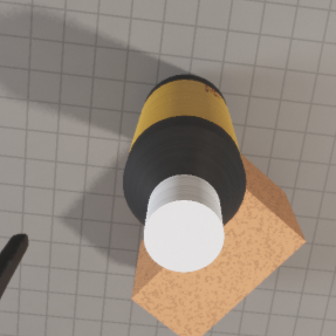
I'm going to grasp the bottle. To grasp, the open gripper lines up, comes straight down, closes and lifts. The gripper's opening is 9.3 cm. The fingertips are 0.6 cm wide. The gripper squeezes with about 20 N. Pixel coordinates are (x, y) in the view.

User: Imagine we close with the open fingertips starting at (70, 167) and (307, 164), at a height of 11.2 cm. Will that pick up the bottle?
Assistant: No.
